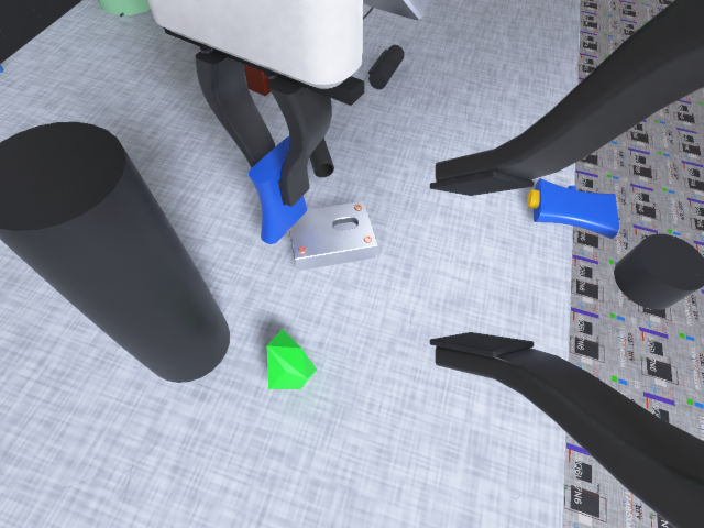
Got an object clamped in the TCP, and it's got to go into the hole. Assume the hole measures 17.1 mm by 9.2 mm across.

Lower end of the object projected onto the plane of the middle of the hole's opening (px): (285, 230)
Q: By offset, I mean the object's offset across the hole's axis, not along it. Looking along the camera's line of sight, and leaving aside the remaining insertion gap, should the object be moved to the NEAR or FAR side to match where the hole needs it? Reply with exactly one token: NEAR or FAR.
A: FAR
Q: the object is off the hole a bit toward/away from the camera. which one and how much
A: toward, 4.1 mm
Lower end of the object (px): (285, 227)
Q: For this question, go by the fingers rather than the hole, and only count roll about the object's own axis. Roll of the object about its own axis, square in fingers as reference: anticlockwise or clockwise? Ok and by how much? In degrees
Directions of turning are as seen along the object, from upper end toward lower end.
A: 0°
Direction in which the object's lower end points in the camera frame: [-0.08, 0.52, 0.85]
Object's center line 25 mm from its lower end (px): (282, 201)
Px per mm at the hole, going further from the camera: 1.2
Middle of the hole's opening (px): (345, 223)
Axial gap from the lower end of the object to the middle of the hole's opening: 0.38 cm
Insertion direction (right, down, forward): [-0.05, 0.52, 0.86]
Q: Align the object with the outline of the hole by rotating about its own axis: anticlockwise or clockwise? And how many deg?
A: Clockwise, 44°
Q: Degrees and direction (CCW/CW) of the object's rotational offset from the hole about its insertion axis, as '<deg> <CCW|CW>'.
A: 44 CCW
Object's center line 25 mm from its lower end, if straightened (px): (281, 202)
